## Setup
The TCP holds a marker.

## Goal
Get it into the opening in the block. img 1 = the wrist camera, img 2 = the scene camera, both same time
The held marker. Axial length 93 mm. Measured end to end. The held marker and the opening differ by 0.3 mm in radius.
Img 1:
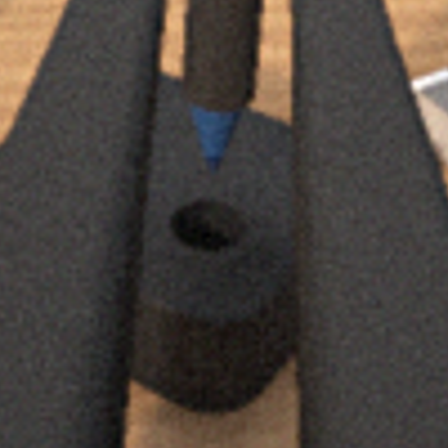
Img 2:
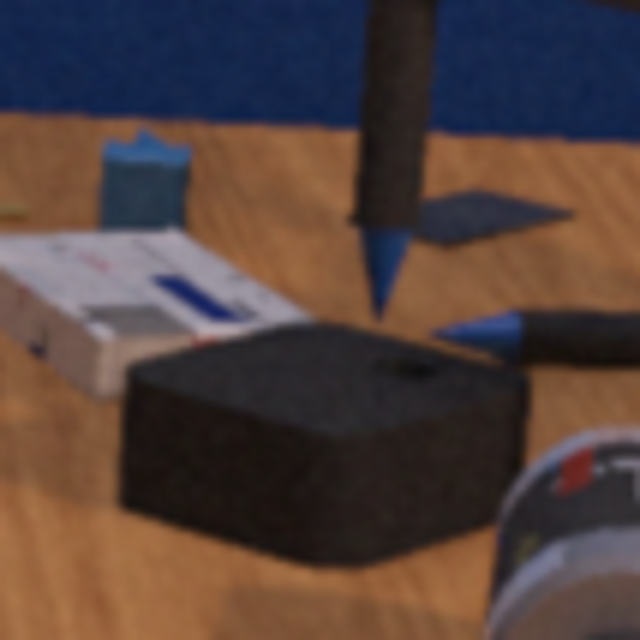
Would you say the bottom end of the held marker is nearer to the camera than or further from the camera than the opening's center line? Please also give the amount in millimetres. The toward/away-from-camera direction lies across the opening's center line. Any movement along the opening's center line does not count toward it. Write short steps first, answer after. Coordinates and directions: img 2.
Img 2: leading end at (377, 321), opening at (403, 369)
Img 1: leading end at (213, 170), opening at (208, 224)
Let g be the gap along the axis, d the offset away from img 2's camera, and s the offset to the right in img 2
s ≈ -4.7 mm
In img 2 it looks 7.4 mm out along the axis: 0.97 g + 0.26 d = 7.4
In img 1 it looks 0.5 mm across the axis (right is positive): 1.0 d + 0.07 s = 0.5
Solving: g = 7.4 mm, d = 0.8 mm
Answer: Further, 0.8 mm
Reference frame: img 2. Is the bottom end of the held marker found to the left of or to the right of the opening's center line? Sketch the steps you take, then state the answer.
Leading end at (377, 321), opening at (403, 369)
Gap along the axis ≈ 7.5 mm
Pushed straight in, it lands at (374, 365)
Its miss has a component of 29.3 px to the left
Scale that way ≈ 6.19 px/mm
Offset = 29.3 / 6.19 = 4.7 mm
Answer: Left
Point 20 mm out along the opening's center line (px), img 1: (211, 128)
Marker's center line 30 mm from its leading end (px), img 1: (223, 14)
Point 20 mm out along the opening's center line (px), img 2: (413, 249)
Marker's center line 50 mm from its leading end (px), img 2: (402, 14)
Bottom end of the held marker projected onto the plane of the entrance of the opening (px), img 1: (212, 204)
